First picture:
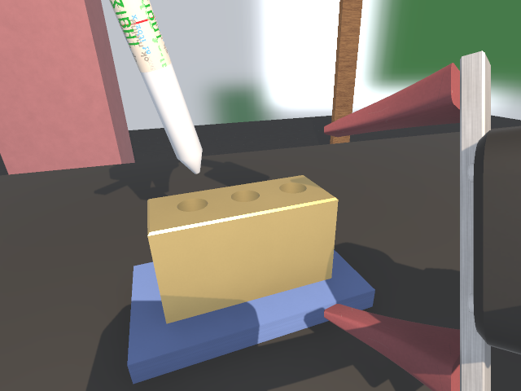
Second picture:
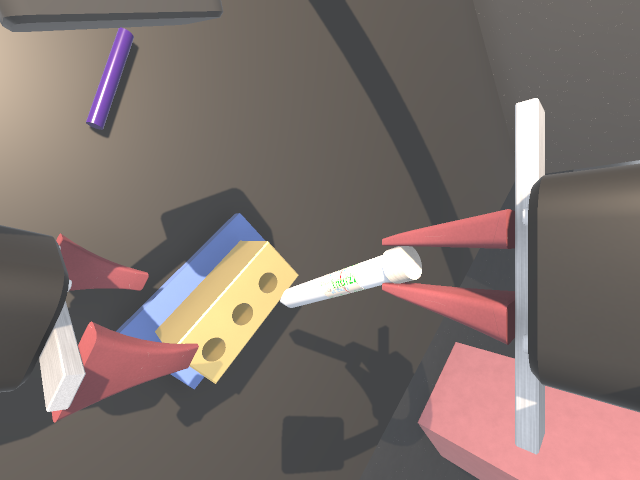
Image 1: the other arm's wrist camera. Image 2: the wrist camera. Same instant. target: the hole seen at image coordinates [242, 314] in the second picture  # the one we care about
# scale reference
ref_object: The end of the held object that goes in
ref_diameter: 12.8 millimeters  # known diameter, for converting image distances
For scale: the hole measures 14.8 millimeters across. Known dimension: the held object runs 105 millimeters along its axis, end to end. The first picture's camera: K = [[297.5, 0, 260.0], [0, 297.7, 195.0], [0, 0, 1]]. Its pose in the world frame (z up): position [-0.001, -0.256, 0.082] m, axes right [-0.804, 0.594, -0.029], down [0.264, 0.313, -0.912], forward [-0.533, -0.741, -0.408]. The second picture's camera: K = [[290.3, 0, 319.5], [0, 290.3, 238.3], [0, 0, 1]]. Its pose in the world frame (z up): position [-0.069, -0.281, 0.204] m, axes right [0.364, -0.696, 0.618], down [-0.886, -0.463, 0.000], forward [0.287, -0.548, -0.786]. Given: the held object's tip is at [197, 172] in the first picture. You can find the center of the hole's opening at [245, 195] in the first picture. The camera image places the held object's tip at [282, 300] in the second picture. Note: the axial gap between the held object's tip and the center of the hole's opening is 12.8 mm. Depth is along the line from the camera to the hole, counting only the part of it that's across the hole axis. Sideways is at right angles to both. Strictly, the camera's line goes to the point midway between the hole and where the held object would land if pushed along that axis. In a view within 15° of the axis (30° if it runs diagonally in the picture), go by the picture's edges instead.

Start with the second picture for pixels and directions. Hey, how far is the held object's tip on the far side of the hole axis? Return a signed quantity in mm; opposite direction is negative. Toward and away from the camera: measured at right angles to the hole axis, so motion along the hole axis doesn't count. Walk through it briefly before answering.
The second picture: leading end at [282, 300], hole at [242, 314]
The first picture: leading end at [197, 172], hole at [245, 195]
Let g be the gap along the axis, d the offset away from the second picture's camera, and s the offset downward in the second picture
s ≈ -17.6 mm
In the second picture it looks 19.0 mm out along the axis: 0.45 g + 0.89 d + 0.08 s = 19.0
In the first picture it looks 13.4 mm out along the axis: 0.91 g + 0.34 d + 0.22 s = 13.4
Solving: g = 12.8 mm, d = 16.4 mm
=> 16.4

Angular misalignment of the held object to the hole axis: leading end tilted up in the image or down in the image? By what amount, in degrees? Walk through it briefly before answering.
Leading end at [282, 300]
50 mm back along its center line: [327, 286]
If it were straight, that would be at [329, 315]
The difference has a component of 26.3 px up in the image
At about 1.84 px/mm, that's 26.3 / 1.84 = 14.3 mm
Its back end leans asin(14.3 / 50) = 17° that way, so its leading end points down in the image
=> 17° down

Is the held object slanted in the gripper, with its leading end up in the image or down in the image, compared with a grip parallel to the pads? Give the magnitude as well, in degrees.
18° down

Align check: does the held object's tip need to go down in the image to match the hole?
Yes

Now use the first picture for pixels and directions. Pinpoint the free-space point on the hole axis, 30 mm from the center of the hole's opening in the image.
[242, 138]

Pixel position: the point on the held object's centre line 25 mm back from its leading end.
[179, 127]

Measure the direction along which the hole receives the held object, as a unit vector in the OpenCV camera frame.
[0.03, 0.91, 0.41]

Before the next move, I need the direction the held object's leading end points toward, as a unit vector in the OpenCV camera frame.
[0.18, 0.75, 0.63]

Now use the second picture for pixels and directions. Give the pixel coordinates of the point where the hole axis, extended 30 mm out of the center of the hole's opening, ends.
[263, 324]

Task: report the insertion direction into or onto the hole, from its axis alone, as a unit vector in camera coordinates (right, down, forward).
[-0.62, 0.00, 0.79]

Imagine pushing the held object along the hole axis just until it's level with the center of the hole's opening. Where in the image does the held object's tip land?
[272, 297]

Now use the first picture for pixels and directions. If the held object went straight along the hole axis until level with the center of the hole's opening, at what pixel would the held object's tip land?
[199, 195]
